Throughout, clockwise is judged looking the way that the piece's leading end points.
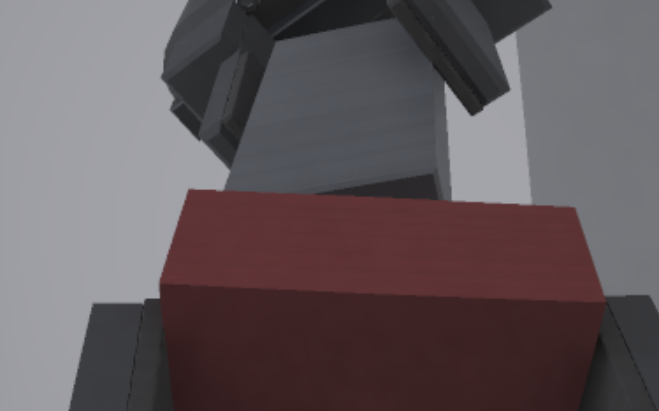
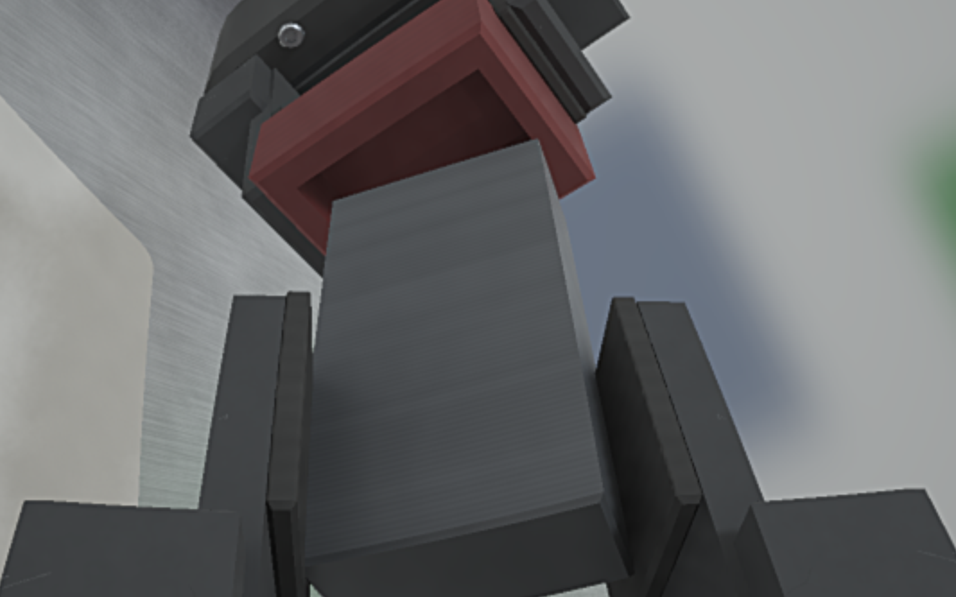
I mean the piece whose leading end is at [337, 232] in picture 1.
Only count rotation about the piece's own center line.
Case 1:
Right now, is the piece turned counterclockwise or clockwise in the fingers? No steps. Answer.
counterclockwise
